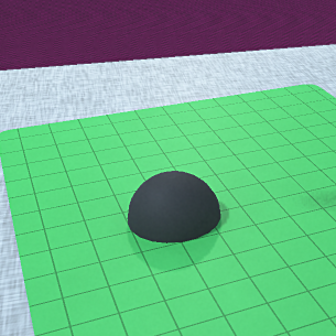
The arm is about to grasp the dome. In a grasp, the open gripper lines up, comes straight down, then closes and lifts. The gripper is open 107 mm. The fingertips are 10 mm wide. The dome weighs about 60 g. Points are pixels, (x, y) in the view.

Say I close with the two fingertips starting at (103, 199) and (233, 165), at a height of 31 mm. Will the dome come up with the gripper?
No.
